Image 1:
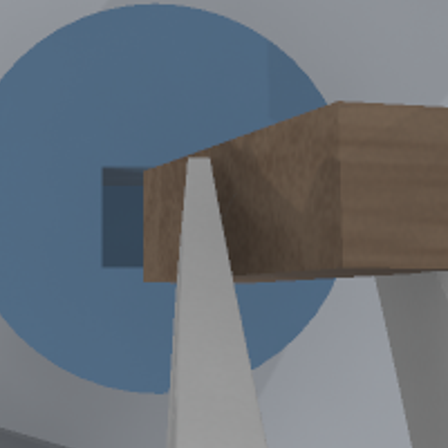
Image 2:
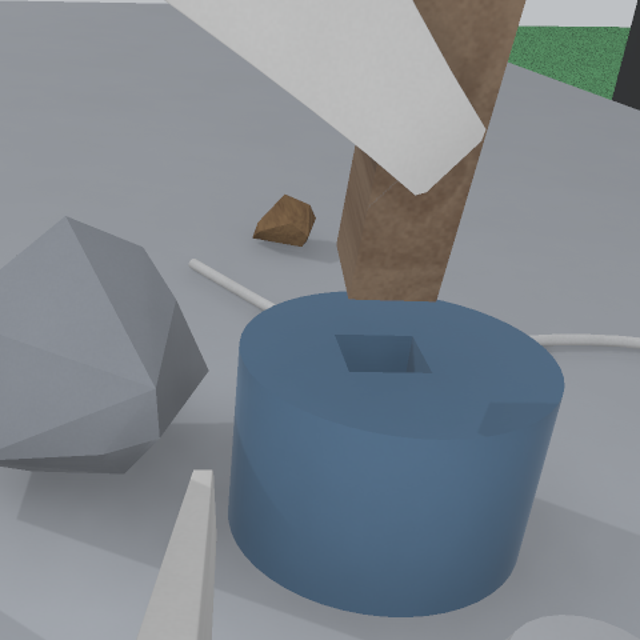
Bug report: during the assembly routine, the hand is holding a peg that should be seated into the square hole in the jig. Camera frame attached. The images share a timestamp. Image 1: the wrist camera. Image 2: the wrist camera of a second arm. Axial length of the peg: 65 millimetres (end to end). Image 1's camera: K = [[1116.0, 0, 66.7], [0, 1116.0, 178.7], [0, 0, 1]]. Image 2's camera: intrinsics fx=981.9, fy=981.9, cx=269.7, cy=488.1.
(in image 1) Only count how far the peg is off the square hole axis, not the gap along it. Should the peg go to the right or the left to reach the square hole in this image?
The left

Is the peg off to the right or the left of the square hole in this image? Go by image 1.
The right

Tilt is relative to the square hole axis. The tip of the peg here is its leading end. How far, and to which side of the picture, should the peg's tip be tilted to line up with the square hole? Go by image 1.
16° to the right

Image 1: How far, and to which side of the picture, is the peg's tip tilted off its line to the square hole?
16° to the left

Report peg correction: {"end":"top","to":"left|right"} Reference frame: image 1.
{"end":"top","to":"left"}

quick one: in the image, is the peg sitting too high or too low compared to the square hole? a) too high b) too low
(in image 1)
b
